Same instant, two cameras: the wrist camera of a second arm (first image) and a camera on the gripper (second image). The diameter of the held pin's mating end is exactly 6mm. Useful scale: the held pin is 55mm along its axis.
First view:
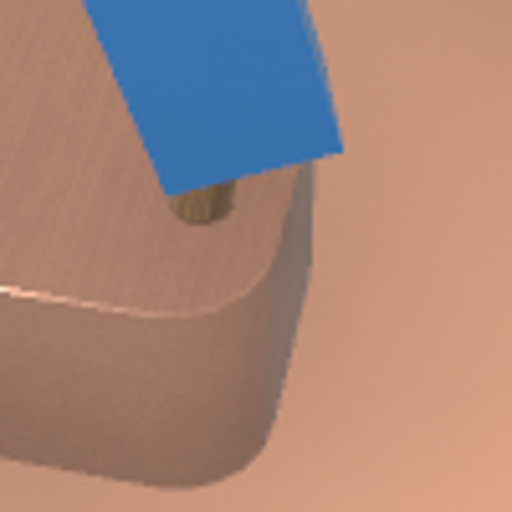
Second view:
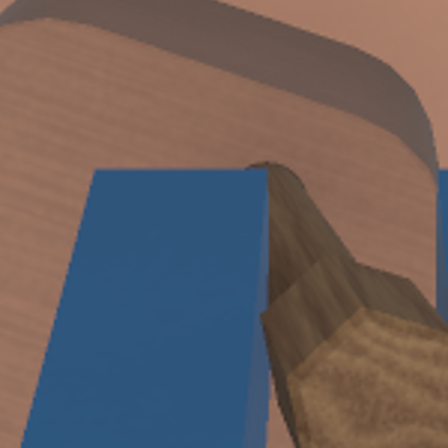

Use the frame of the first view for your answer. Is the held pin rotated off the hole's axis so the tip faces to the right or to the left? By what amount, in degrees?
Unclear from this view: somewhere between 20° left and 11° right. A closer look or another angle would help.
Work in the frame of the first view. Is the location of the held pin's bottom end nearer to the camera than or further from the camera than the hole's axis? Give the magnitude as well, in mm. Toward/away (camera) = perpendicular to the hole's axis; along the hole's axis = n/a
0.0 mm
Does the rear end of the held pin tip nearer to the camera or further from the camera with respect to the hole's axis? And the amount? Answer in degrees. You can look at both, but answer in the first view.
Hard to tell from this view: somewhere between 25° nearer and 6° further. I'd look again from closer, or from another side.
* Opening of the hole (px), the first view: (202, 200)
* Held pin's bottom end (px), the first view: (202, 196)
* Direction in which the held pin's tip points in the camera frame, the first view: [-0.09, 0.54, 0.84]
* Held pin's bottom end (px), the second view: (266, 205)
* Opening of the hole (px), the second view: (266, 203)
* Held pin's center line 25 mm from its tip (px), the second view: (306, 275)
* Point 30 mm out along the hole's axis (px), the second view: (245, 327)
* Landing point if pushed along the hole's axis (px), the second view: (266, 203)
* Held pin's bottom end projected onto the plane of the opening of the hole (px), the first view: (202, 200)
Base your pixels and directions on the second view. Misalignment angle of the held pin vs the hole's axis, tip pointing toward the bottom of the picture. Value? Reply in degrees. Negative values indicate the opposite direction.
4
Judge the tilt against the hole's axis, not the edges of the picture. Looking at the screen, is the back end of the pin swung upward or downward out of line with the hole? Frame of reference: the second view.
upward
